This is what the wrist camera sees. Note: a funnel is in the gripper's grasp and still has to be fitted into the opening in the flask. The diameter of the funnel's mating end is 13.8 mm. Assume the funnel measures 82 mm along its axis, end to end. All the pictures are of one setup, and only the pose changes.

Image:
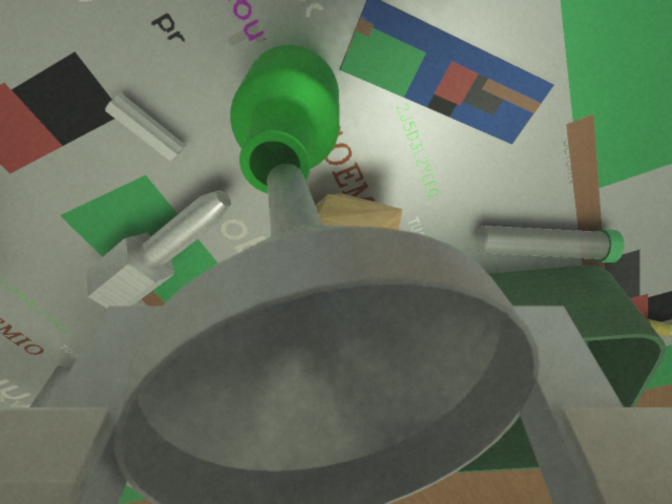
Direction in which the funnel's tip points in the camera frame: [-0.20, -0.60, 0.77]
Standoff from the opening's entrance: 2.9 mm

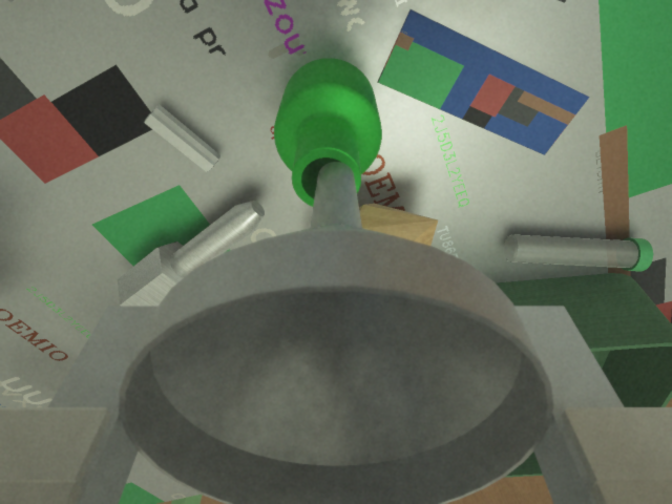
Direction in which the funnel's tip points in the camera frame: [0.00, -0.62, 0.79]
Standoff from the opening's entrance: 0.2 mm

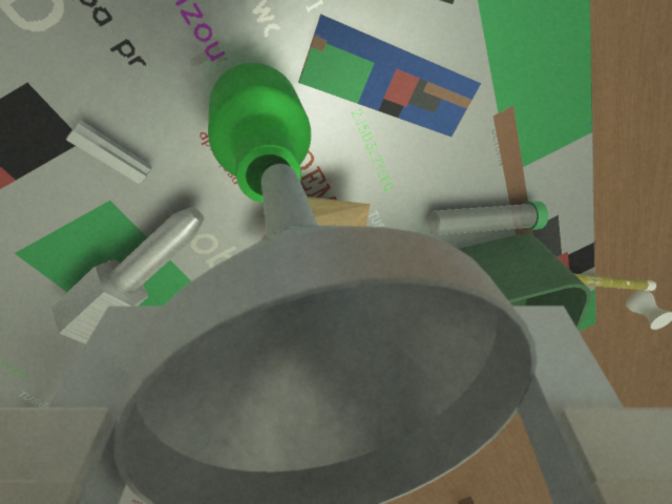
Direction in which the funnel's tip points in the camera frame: [-0.22, -0.60, 0.77]
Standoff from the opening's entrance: 12.2 mm

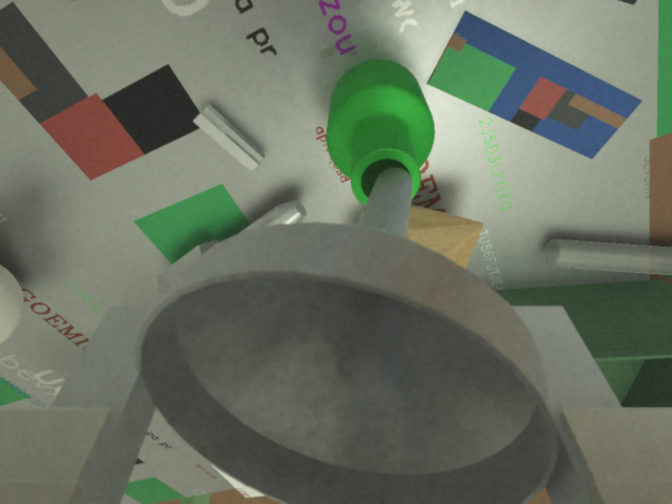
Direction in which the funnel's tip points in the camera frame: [0.23, -0.58, 0.78]
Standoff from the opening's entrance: 1.3 mm

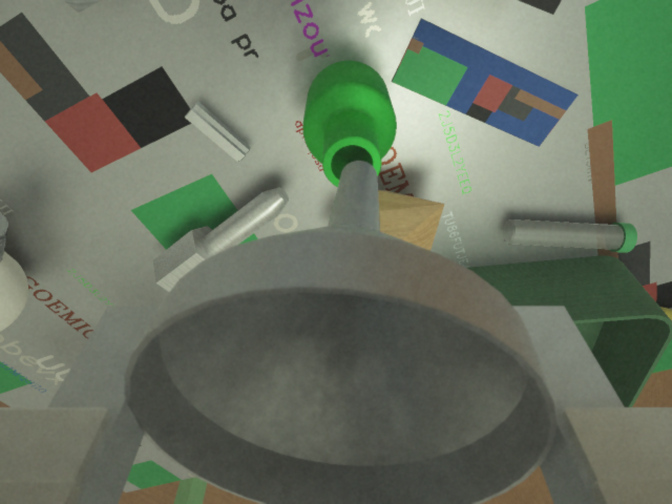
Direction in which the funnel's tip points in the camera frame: [0.09, -0.62, 0.78]
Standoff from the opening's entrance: 24.6 mm
